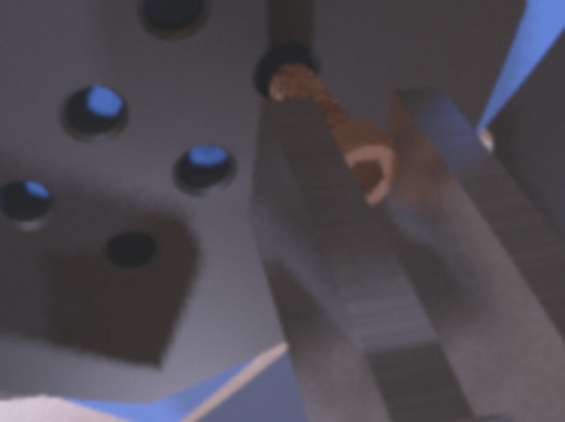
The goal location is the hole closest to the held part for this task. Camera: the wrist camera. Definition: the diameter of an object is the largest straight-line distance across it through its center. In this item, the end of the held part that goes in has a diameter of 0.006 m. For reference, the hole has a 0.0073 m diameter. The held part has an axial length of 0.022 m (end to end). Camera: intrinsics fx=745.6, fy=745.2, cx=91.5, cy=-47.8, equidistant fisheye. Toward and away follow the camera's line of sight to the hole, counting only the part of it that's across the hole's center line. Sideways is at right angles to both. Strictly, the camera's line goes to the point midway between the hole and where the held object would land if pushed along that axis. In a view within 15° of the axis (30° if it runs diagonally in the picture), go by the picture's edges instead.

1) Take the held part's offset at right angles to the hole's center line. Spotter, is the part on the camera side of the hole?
No
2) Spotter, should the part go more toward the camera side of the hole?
Yes
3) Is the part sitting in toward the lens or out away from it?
out
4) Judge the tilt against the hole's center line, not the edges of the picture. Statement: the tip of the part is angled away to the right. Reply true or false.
false
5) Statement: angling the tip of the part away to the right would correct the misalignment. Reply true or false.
true
